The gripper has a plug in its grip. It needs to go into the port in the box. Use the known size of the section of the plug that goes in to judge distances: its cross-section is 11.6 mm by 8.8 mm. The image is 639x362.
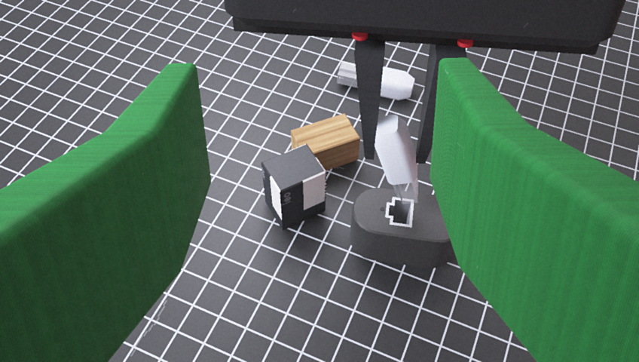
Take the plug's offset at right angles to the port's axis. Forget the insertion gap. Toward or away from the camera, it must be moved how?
Toward the camera
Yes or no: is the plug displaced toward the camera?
No
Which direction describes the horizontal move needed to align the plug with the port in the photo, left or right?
Left
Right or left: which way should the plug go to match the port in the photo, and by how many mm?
Left, 1.7 mm
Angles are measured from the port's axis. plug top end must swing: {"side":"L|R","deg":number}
{"side":"R","deg":20}
